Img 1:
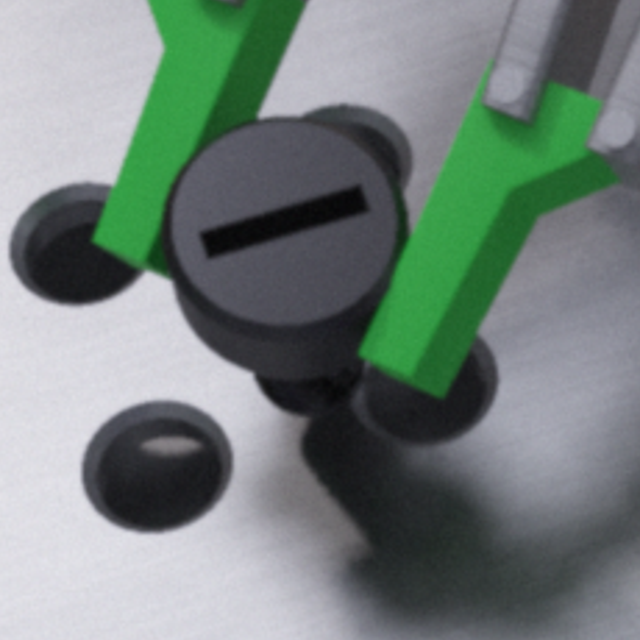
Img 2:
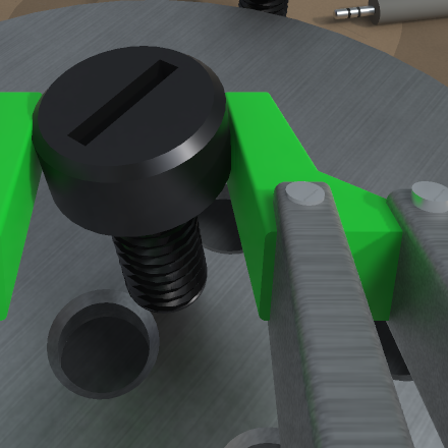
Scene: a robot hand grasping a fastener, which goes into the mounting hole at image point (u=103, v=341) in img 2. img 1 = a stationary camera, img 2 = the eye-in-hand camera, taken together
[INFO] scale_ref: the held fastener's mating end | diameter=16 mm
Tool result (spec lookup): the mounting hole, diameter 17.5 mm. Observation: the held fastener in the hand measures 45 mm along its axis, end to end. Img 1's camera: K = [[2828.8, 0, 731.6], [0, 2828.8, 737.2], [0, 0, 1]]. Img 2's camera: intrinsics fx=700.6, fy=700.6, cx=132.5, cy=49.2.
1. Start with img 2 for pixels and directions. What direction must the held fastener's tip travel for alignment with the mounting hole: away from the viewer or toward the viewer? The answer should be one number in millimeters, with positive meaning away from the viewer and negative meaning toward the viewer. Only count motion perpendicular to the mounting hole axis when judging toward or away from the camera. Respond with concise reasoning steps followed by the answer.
Img 2: tip at (166, 278), mounting hole at (103, 341)
Img 1: tip at (309, 366), mounting hole at (423, 380)
Let g be the gap along the axis, d the offset away from img 2's camera, and s the offset to the right in img 2
s ≈ 12.9 mm
In img 2 it looks 8.8 mm out along the axis: 0.44 g + 0.89 d - 0.09 s = 8.8
In img 1 it looks 4.7 mm out along the axis: 0.52 g - 0.7 d + 0.49 s = 4.7
Solving: g = 7.2 mm, d = 7.6 mm
=> -7.6

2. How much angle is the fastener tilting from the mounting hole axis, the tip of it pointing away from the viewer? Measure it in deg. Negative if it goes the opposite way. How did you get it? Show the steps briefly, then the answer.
If it were straight, the fastener would be seen about 30° from end-on
It's seen about 36° from end-on
Its back end leans 36 - 30 = 6° away from the viewer, so its tip points toward the viewer
=> -6

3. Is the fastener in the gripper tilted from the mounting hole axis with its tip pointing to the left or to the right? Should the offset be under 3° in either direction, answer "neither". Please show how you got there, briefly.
Tip at (166, 278)
30 mm back along its center line: (141, 169)
If it were straight, that would be at (165, 180)
The difference has a component of 22.9 px to the left
At about 6.11 px/mm, that's 22.9 / 6.11 = 3.7 mm
Its back end leans asin(3.7 / 30) = 7° that way, so its tip points to the right
=> Right
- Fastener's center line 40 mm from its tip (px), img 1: (287, 240)
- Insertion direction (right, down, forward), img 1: [0.00, 0.40, 0.92]
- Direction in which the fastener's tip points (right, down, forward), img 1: [-0.08, 0.26, 0.96]
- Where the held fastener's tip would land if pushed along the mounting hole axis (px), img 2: (167, 297)
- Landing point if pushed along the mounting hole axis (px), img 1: (316, 393)
